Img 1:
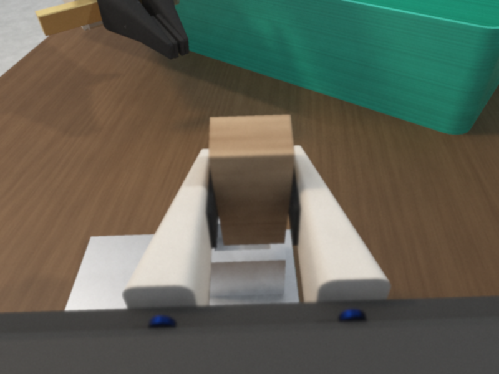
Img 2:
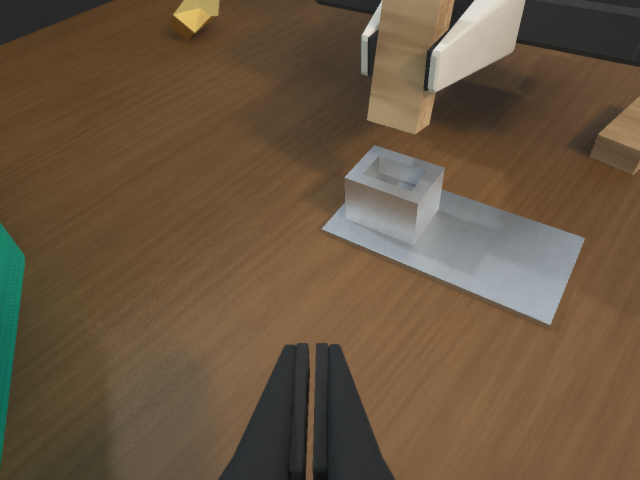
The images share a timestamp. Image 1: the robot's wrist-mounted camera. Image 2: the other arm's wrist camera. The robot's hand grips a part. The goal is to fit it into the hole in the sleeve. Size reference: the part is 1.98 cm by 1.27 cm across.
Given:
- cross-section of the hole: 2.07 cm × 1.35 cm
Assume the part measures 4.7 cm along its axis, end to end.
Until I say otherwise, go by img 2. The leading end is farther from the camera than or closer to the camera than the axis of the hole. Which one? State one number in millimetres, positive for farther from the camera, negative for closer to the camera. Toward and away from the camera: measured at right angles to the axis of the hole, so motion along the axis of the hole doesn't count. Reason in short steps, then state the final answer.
Img 2: leading end at (398, 122), hole at (394, 172)
Img 1: leading end at (253, 227), hole at (242, 236)
Let g be the gap along the axis, d the offset away from img 2's camera, and s the offset to the right in img 2
s ≈ 0.2 mm
In img 2 it looks 18.5 mm out along the axis: 0.78 g + 0.63 d = 18.5
In img 1 it looks 2.5 mm out along the axis: 0.65 g - 0.7 d - 0.29 s = 2.5
Solving: g = 15.2 mm, d = 10.5 mm
Answer: 10.5

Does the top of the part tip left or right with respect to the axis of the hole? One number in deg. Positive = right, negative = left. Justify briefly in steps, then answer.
Leading end at (398, 122)
30 mm back along its center line: (412, 38)
If it were straight, that would be at (402, 45)
The difference has a component of 9.0 px right
At about 3.01 px/mm, that's 9.0 / 3.01 = 3.0 mm
Its top leans asin(3.0 / 30) = 6° that way, so its leading end points left
Answer: 6

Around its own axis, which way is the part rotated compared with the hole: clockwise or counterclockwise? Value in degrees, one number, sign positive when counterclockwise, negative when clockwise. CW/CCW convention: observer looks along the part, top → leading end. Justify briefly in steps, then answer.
Across its leading end, its midline runs from (374, 116) to (422, 129)
Matched to the hole, that would run from (374, 116) to (422, 129)
So it's rolled about 0°
Answer: 0

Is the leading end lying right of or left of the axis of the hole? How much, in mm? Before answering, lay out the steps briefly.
Leading end at (398, 122), hole at (394, 172)
Gap along the axis ≈ 15.2 mm
Pushed straight in, it lands at (396, 155)
Its miss has a component of 0.4 px right
Scale that way ≈ 2.59 px/mm
Offset = 0.4 / 2.59 = 0.2 mm
Answer: Right, 0.2 mm

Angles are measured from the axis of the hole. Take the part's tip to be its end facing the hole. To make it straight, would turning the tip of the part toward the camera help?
No

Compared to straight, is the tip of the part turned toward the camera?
Yes

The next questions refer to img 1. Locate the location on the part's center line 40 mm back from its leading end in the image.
(251, 153)

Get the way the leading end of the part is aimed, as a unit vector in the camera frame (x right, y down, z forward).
[0.02, 0.55, 0.83]

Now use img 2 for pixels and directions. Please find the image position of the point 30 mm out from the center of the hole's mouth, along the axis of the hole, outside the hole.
(398, 103)

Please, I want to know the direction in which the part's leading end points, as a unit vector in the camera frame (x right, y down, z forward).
[-0.07, 0.82, 0.57]

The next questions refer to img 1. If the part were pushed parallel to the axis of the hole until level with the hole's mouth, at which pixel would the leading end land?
(254, 255)

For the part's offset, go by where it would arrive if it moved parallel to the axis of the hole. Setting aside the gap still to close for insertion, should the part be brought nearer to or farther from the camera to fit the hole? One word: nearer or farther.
farther

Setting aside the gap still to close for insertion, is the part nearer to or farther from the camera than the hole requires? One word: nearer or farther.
nearer
